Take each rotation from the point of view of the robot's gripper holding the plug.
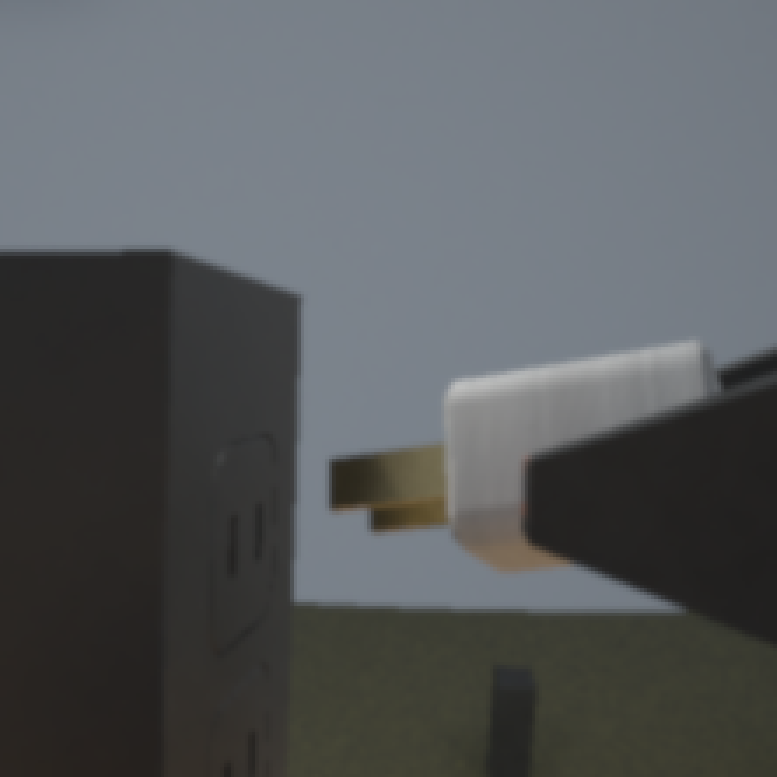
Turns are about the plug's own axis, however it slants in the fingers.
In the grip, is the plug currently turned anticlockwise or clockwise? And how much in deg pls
clockwise, 21°
